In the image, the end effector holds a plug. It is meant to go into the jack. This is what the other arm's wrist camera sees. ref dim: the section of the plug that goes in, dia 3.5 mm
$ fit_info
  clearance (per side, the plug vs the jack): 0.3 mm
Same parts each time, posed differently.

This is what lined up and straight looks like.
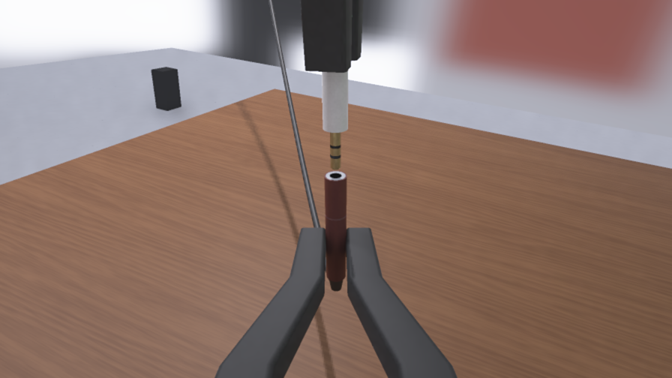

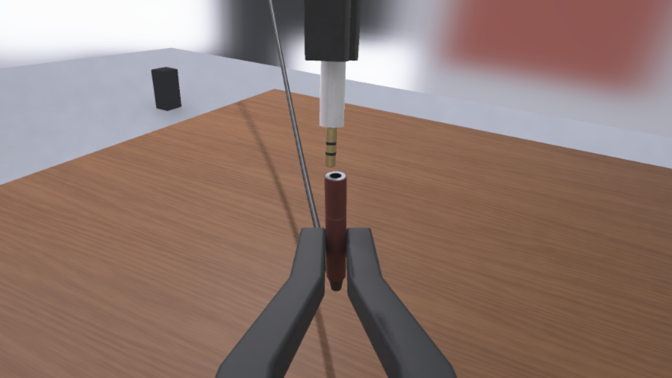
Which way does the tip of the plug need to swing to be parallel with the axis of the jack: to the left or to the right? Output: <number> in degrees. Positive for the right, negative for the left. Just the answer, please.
2
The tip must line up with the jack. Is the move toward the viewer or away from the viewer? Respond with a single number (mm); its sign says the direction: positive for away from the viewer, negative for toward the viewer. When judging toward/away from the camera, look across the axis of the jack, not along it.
-1.6
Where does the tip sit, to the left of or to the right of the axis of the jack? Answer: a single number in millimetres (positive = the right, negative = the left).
-1.7
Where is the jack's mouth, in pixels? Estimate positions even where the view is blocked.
(335, 175)
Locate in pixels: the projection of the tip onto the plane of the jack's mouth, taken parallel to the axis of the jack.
(330, 173)
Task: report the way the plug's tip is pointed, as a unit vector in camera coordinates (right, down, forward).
[-0.03, 0.94, 0.34]

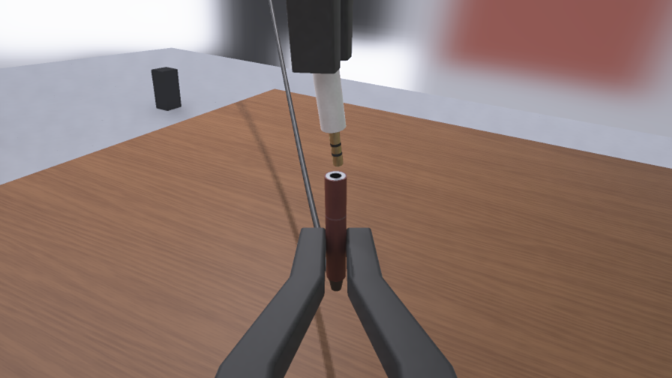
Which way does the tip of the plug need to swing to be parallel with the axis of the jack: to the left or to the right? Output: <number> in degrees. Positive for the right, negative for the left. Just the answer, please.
-6
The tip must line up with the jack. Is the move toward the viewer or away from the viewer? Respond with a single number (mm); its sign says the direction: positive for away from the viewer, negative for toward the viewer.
-0.4
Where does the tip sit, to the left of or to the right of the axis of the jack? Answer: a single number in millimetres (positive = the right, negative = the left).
0.9
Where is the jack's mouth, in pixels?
(335, 175)
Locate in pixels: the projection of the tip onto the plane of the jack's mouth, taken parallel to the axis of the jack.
(338, 175)
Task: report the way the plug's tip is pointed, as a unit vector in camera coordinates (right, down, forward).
[0.12, 0.81, 0.58]

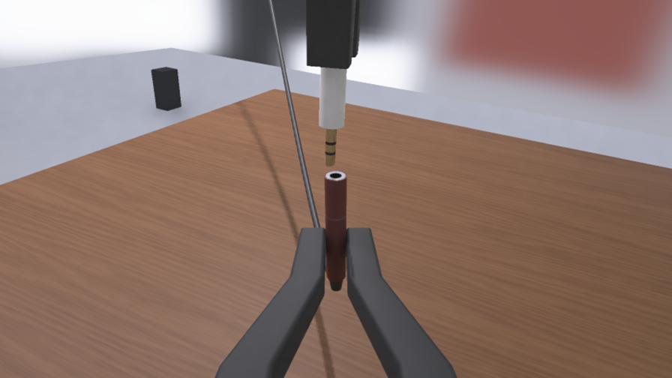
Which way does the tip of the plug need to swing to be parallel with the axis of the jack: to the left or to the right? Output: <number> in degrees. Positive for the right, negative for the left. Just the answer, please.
3
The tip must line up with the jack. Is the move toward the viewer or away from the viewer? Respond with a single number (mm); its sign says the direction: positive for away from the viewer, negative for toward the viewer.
-0.4
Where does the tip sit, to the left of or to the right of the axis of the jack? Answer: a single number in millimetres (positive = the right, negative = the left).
-1.9
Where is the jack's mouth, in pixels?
(335, 175)
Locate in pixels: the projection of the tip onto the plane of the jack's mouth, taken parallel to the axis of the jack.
(330, 175)
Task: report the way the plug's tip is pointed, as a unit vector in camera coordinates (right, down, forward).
[-0.04, 0.87, 0.49]

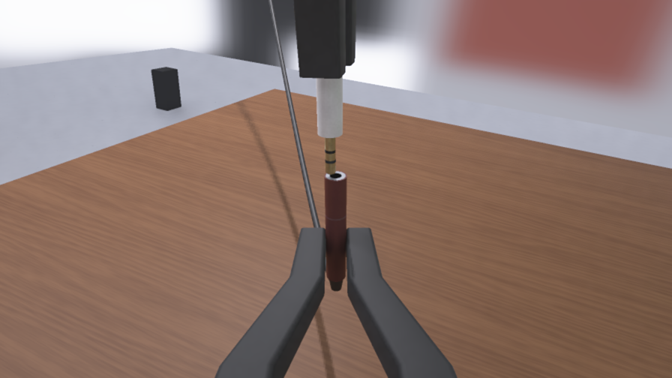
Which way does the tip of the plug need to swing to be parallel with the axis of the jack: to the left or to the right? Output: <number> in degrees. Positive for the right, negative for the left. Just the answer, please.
0
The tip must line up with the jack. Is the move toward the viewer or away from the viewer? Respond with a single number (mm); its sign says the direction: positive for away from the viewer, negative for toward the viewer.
0.6
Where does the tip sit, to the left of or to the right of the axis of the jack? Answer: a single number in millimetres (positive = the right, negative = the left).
-1.7
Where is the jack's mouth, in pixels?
(335, 175)
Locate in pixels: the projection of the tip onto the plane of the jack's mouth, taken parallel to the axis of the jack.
(330, 176)
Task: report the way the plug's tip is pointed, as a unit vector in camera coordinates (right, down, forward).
[0.00, 0.88, 0.48]
